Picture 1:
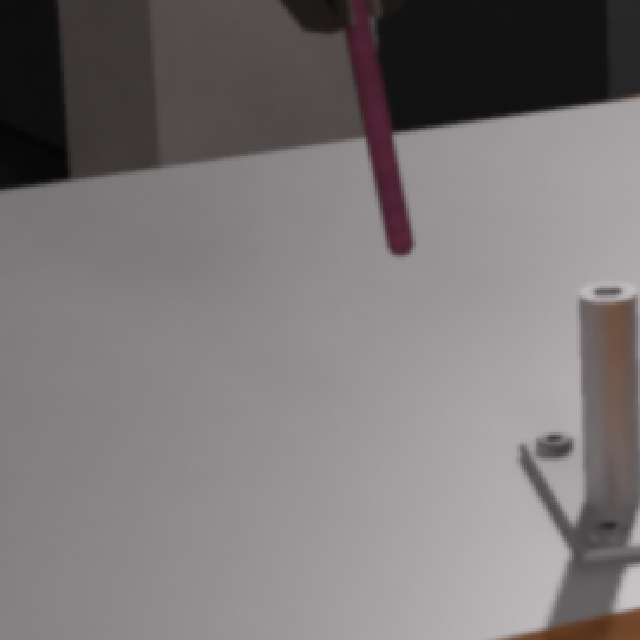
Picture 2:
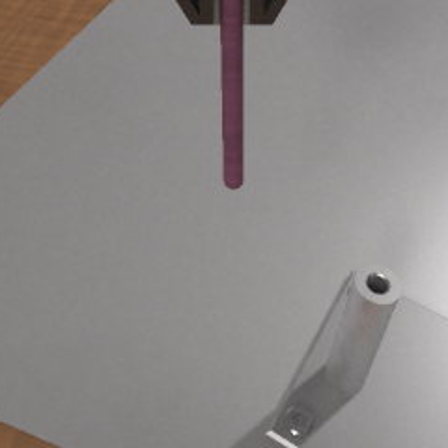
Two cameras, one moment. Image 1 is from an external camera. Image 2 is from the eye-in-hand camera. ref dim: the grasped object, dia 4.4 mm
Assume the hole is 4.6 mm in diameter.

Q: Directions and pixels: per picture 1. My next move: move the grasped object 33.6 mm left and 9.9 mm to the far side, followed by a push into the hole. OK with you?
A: Not yet. That move goes the wrong way. Tilt the grasped object's tail end 8° right, pivoting on its tip. Move the grasped object 33.6 mm right and 9.9 mm to the far side. Then guide it straight in.
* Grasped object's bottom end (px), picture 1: [403, 255]
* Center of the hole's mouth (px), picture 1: [608, 291]
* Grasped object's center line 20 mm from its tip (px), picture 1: [379, 140]
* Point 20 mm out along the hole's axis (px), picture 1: [604, 178]
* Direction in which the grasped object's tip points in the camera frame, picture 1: [0.14, 0.95, 0.27]
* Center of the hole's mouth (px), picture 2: [378, 283]
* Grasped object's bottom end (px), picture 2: [233, 187]
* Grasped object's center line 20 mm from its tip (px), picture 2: [232, 110]
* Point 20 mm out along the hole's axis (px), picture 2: [400, 220]
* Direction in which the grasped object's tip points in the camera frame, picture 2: [0.00, 0.86, 0.51]
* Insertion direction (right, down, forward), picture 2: [-0.10, 0.80, 0.59]
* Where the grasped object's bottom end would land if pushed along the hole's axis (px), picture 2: [229, 221]
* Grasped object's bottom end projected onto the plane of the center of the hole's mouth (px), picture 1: [406, 320]
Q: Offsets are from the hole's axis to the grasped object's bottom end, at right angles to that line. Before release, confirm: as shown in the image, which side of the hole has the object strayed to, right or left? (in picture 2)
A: Left
